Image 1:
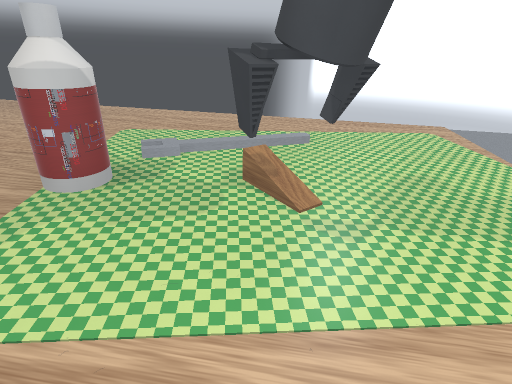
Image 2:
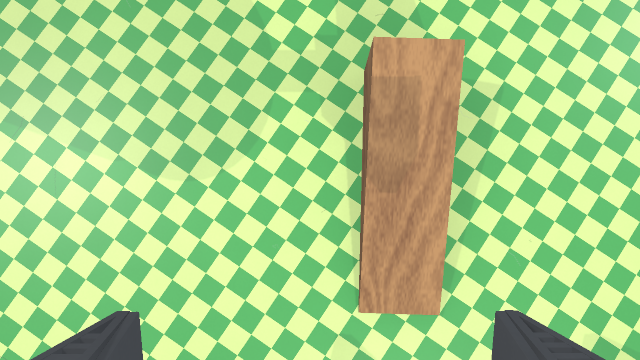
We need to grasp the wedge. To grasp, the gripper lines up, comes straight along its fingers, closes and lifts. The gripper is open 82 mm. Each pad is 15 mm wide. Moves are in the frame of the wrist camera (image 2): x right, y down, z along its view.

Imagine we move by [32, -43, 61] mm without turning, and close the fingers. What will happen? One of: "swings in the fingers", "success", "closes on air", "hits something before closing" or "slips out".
closes on air

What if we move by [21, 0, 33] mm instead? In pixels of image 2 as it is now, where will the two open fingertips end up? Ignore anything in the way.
[250, 306] and [527, 305]

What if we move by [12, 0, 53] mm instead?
[230, 291] and [476, 291]

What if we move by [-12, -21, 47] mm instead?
[154, 231] and [409, 231]

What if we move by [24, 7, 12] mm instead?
[250, 352] and [570, 352]

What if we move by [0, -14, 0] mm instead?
[142, 278] and [492, 278]

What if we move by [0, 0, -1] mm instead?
[140, 340] and [493, 339]
